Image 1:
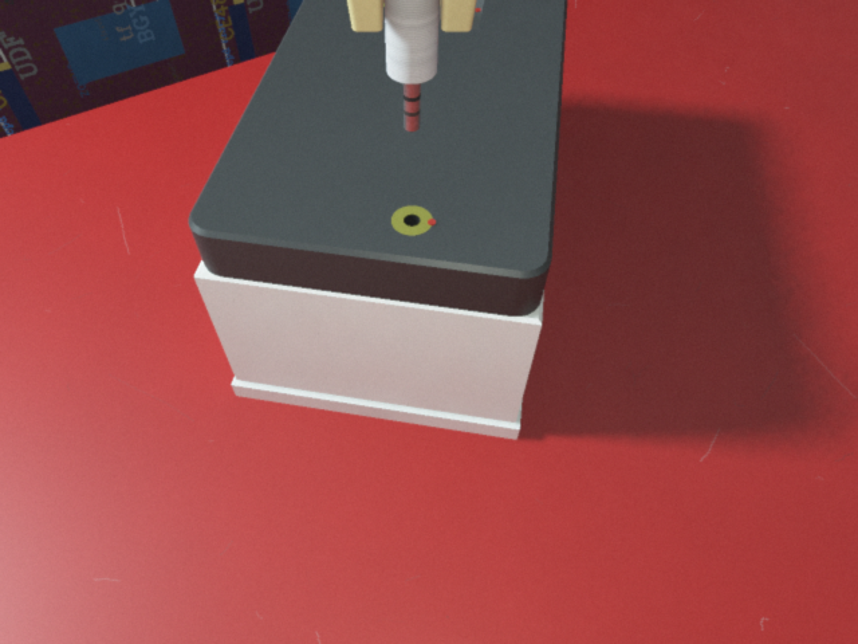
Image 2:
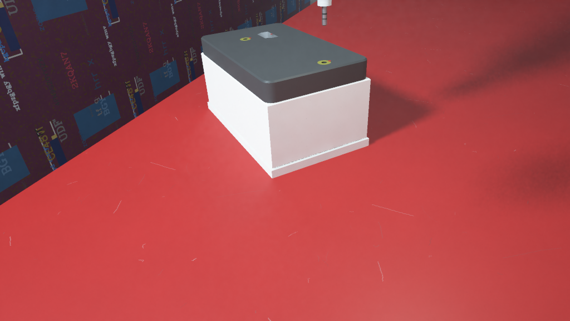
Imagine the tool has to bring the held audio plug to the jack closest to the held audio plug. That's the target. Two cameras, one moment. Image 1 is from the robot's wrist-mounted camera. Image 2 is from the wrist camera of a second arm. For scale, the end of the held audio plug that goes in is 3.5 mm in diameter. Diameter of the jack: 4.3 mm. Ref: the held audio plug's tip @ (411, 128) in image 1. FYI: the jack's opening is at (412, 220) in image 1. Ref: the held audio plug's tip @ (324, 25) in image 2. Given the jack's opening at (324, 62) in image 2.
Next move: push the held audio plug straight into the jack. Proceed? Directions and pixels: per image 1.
Yes. It's lined up and straight, so slide it straight in.
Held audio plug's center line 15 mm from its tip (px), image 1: (411, 64)
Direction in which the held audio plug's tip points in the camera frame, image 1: [0.00, 0.60, 0.80]
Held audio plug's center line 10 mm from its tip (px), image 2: (324, 10)
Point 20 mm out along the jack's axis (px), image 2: (324, 35)
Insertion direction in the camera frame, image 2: [0.05, 0.85, 0.53]
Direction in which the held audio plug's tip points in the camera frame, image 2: [0.05, 0.85, 0.53]
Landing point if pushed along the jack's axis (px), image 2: (324, 62)
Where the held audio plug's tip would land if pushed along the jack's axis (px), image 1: (412, 221)
